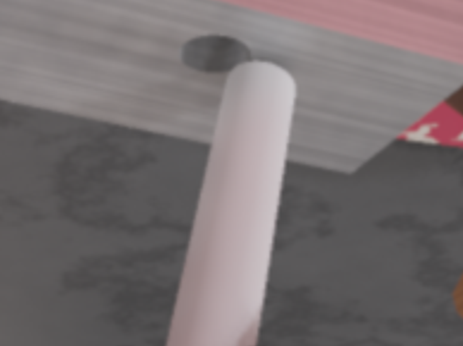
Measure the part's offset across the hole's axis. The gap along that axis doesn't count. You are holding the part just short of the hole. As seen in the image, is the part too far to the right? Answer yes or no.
Yes
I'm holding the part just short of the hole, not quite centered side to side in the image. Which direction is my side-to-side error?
Rightward.
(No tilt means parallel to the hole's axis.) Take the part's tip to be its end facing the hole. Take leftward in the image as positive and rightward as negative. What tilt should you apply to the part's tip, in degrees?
9°
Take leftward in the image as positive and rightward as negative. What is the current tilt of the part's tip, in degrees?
-9°
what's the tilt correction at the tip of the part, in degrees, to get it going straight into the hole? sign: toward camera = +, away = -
+14°
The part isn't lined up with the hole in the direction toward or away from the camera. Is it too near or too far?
Too far
